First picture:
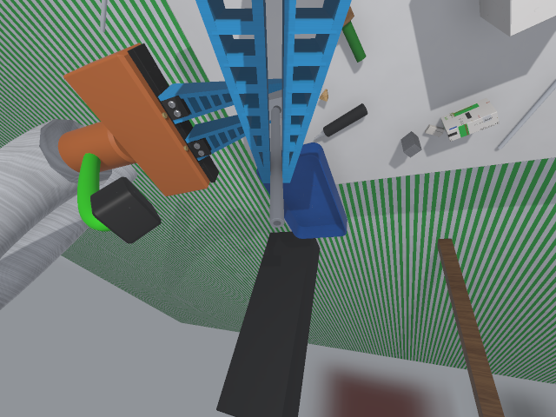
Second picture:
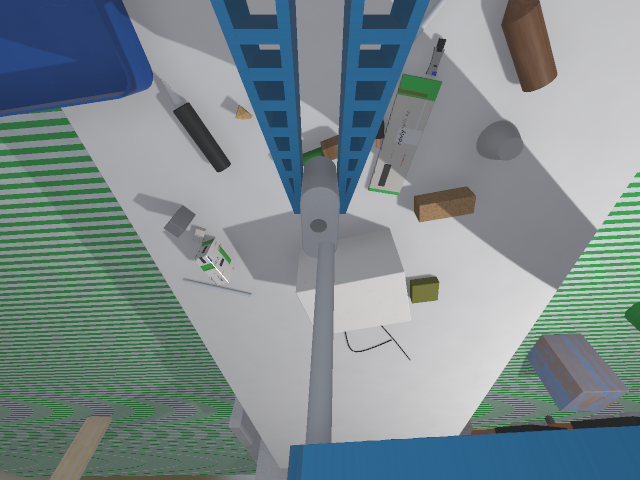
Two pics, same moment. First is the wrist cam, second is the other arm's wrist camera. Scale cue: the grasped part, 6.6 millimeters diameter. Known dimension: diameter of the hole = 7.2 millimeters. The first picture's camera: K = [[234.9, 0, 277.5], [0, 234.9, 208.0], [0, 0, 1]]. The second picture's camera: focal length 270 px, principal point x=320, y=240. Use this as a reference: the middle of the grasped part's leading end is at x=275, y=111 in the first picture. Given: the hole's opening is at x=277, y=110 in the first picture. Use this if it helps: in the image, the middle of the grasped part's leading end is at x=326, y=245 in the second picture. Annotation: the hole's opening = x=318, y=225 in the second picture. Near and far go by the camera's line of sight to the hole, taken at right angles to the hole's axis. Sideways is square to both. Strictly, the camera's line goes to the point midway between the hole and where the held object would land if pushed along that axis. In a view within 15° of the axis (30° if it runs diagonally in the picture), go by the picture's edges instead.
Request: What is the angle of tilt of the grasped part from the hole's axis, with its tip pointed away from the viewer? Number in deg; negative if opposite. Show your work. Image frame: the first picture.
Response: Tip at x=275, y=111
50 mm back along its center line: x=276, y=149
If it were straight, that would be at x=259, y=149
The difference has a component of 5.7 px toward the viewer
At about 1.34 px/mm, that's 5.7 / 1.34 = 4.3 mm
Its tail end leans asin(4.3 / 50) = 5° that way, so its tip points away from the viewer
=> 5
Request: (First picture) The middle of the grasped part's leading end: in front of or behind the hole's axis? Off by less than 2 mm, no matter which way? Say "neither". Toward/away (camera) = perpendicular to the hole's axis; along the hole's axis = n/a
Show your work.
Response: The first picture: tip at x=275, y=111, hole at x=277, y=110
The second picture: tip at x=326, y=245, hole at x=318, y=225
Let g be the gap along the axis, d the offset away from the first picture's camera, and s the offset to the right in the first picture
s ≈ -0.6 mm
In the first picture it looks 1.5 mm out along the axis: 0.46 g + 0.89 d = 1.5
In the second picture it looks 7.7 mm out along the axis: 0.6 g - 0.5 d + 0.62 s = 7.7
Solving: g = 10.4 mm, d = -3.7 mm
=> in front
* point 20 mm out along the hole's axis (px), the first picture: x=271, y=122
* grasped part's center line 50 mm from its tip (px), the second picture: x=320, y=384
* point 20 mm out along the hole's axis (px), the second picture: x=318, y=258
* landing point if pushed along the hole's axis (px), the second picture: x=326, y=229
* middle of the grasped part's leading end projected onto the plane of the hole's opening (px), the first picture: x=278, y=105
